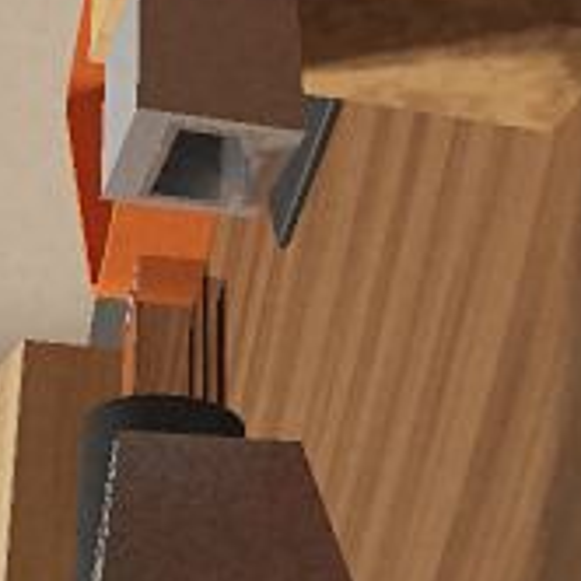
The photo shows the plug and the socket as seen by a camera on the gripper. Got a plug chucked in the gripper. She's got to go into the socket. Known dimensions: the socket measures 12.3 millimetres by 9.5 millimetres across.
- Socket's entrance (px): x=199, y=167
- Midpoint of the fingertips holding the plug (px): x=186, y=486
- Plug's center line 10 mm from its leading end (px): x=163, y=378
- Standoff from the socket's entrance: 10.9 mm
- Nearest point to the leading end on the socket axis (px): x=200, y=264
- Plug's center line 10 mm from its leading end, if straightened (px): x=165, y=379
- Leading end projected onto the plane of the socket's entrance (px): x=165, y=188

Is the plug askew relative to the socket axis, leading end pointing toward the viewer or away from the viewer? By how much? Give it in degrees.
Away, 2 degrees

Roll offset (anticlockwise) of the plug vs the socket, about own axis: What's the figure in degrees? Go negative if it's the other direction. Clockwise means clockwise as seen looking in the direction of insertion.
6

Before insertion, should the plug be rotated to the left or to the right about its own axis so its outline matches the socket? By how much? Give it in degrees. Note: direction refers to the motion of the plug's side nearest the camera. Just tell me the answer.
Right, 6 degrees

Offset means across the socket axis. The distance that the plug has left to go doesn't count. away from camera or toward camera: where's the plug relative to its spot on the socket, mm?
away from camera, 4.1 mm

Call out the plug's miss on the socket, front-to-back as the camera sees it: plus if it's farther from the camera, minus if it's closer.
+4.1 mm
